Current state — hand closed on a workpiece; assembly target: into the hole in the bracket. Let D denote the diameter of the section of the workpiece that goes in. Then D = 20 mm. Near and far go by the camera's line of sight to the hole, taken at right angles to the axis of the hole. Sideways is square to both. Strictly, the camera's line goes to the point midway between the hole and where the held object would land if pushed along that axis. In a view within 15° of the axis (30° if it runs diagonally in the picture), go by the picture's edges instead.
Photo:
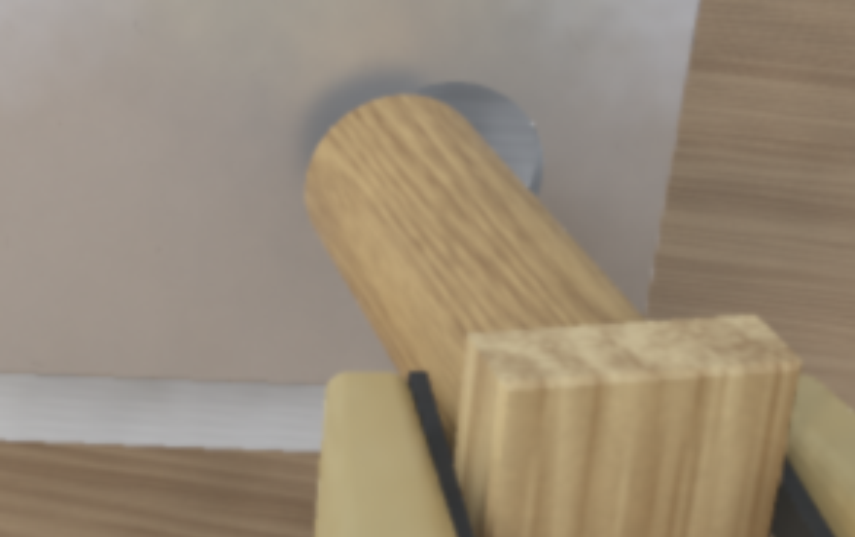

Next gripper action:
Swing the workpiece's back end 8 deg to the left and 4 deg toward the viewer, pivoting on its tip. Shift the workpiece 5.8 mm to the right and 2.7 mm away from the viewer. Then slide it straight in.
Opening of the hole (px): (449, 172)
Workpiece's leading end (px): (396, 183)
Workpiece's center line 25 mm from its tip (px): (466, 280)
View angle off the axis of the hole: 23 deg
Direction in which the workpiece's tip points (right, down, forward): [-0.17, -0.44, 0.88]
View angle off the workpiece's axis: 27 deg
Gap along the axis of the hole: 4.6 mm
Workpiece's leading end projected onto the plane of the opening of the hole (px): (391, 168)
